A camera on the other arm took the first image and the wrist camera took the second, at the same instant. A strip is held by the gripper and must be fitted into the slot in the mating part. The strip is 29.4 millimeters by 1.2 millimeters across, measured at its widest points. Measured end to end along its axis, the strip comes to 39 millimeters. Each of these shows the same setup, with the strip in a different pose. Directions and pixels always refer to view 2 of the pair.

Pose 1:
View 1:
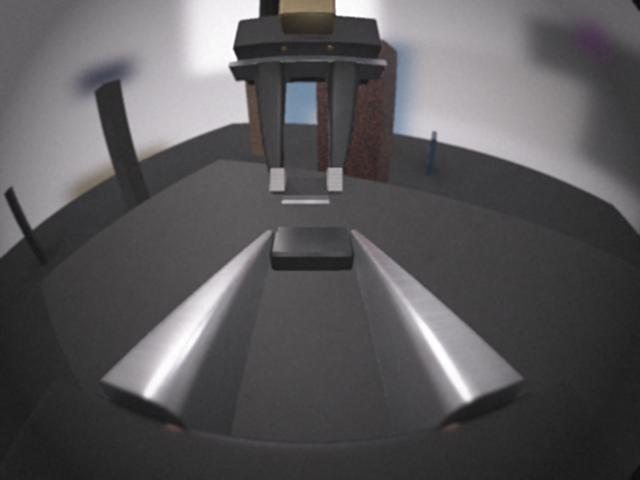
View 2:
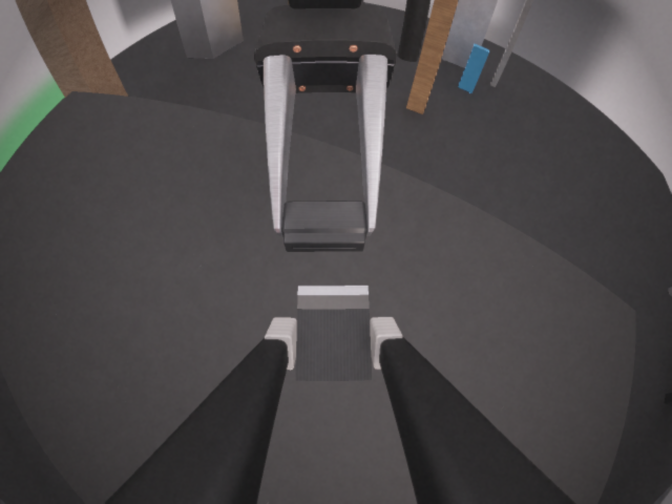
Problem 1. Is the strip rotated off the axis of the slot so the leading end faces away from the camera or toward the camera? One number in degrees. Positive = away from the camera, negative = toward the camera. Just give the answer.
0

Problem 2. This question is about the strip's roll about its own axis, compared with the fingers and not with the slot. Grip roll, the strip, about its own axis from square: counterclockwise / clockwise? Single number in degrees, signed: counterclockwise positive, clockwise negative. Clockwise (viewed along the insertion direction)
0

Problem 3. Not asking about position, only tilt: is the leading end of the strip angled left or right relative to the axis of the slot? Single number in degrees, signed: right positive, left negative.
0

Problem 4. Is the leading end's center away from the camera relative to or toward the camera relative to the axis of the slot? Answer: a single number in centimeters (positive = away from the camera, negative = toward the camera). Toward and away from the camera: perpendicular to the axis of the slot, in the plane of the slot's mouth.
-0.65

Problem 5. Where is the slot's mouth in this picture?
(324, 247)

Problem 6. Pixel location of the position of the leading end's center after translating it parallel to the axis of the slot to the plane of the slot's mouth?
(332, 240)

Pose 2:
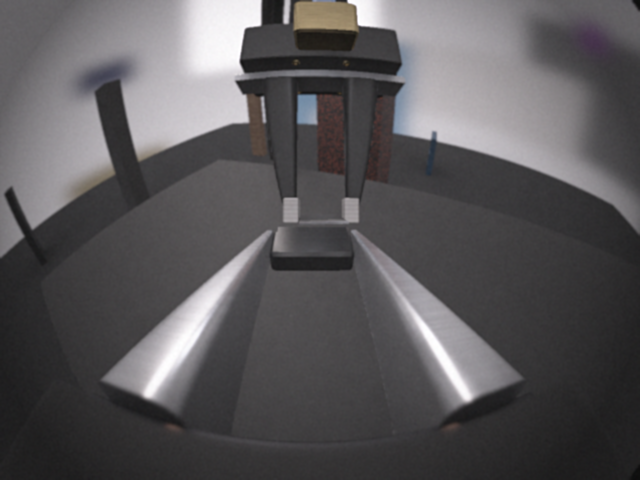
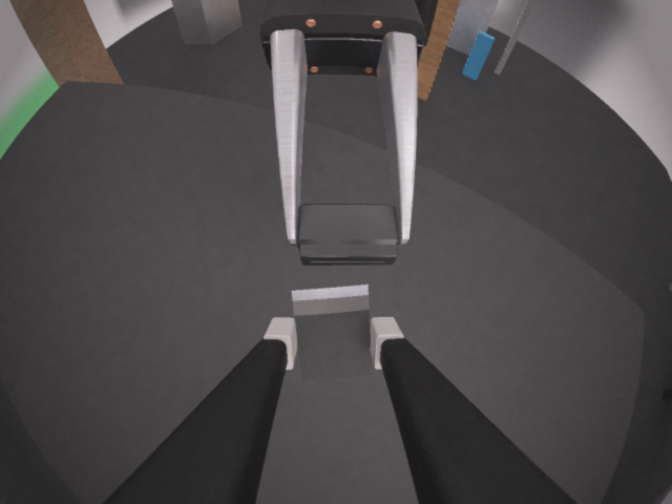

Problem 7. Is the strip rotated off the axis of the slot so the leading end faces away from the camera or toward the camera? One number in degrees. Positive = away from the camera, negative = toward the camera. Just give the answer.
-26

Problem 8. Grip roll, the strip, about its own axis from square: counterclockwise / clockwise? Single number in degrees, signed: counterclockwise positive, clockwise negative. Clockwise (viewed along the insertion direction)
-1

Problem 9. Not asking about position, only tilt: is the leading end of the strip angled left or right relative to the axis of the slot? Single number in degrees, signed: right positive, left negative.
-3

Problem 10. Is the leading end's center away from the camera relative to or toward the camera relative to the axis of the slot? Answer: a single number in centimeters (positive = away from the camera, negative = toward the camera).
0.00

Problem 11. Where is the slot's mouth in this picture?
(348, 261)

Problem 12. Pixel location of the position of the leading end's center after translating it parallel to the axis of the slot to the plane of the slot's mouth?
(329, 261)

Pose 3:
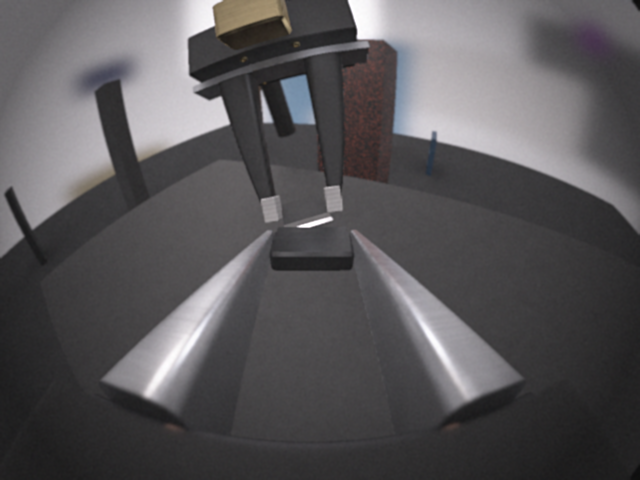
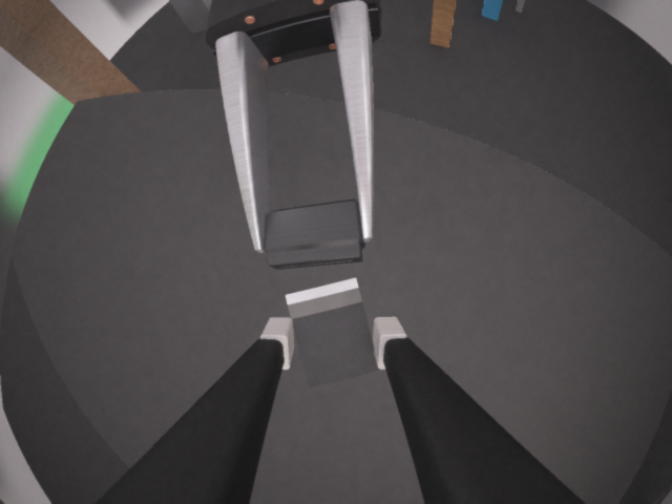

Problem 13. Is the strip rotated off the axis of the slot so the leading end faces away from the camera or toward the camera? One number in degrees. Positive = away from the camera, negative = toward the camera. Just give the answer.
-1

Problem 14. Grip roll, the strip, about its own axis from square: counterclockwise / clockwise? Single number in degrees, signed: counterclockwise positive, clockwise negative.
0

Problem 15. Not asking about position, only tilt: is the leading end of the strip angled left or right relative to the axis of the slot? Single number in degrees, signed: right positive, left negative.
-11

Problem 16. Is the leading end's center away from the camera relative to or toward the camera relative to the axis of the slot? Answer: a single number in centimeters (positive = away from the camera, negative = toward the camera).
0.19

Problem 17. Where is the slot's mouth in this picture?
(314, 263)

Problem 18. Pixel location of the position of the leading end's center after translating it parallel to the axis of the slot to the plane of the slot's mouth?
(319, 264)

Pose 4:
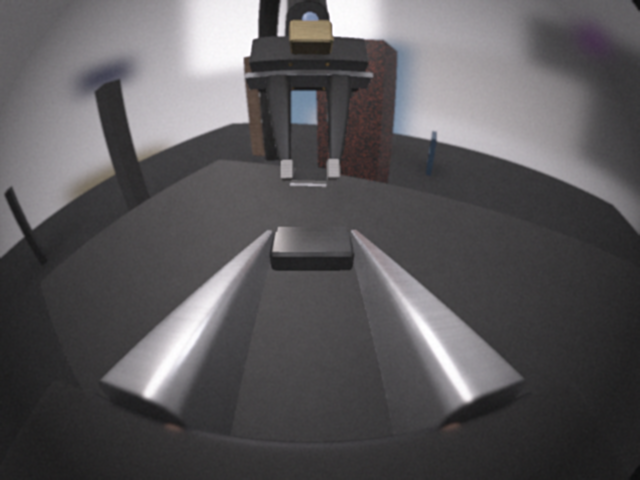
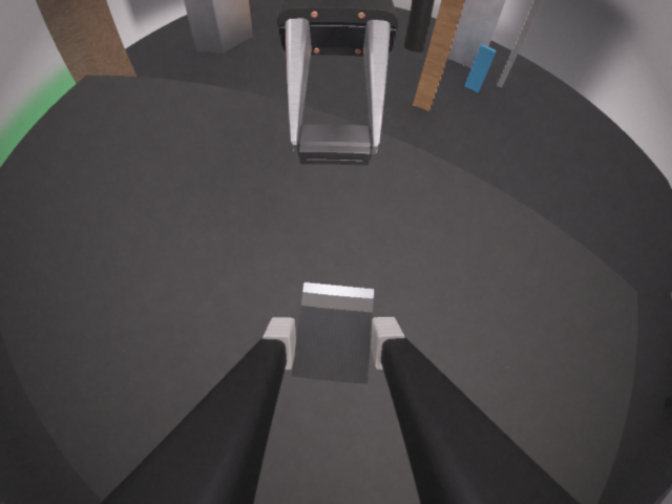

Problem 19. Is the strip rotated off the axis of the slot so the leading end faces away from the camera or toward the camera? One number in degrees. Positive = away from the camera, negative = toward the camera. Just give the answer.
0

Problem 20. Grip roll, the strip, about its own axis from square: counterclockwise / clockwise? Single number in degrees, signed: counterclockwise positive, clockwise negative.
0

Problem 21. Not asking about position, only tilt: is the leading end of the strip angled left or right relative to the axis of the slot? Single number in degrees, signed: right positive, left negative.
4

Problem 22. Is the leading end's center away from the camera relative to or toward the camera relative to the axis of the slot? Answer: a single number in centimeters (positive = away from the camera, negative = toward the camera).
0.50

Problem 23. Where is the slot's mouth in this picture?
(334, 158)

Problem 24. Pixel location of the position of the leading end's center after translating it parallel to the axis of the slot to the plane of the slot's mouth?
(340, 165)

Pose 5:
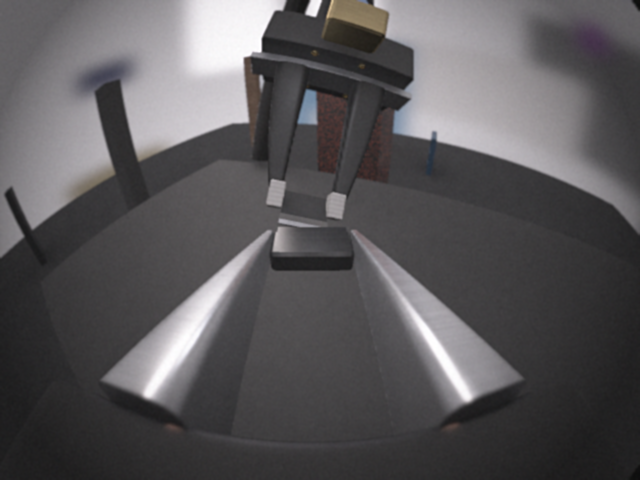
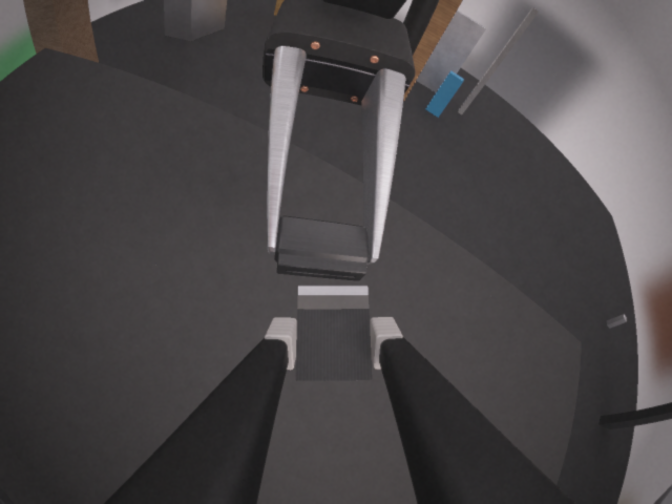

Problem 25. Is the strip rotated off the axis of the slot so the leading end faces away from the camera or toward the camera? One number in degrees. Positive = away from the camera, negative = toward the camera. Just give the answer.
1

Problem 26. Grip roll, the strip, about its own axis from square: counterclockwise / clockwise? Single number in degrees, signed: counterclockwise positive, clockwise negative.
0

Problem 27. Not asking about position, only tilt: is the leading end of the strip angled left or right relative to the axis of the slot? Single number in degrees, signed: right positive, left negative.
0

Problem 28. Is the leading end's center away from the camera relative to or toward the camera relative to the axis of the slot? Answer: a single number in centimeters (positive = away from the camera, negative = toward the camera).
0.12

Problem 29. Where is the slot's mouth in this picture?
(321, 273)

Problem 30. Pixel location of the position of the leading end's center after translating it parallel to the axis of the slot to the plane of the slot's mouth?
(332, 274)

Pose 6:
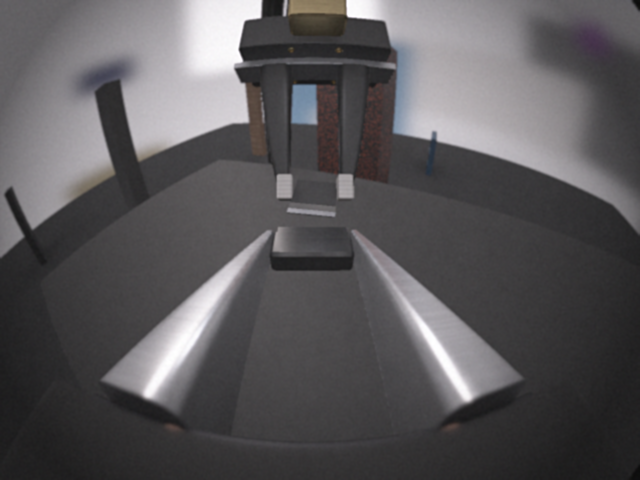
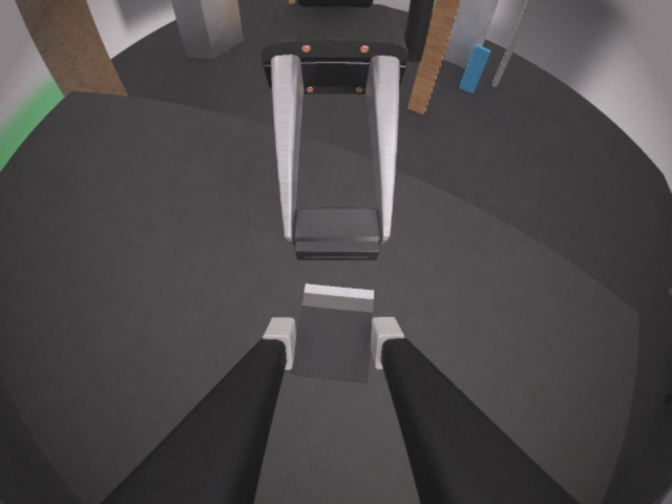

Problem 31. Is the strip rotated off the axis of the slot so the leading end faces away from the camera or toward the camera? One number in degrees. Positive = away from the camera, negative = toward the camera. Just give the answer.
6

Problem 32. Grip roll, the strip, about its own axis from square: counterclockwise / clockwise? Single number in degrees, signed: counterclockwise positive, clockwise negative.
1

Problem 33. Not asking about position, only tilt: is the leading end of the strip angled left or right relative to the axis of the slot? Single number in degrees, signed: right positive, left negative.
7

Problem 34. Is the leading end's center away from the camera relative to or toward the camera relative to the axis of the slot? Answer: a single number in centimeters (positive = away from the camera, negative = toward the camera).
-0.23

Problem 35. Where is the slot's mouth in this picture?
(337, 256)

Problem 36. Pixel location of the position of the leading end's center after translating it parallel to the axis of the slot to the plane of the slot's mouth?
(339, 254)
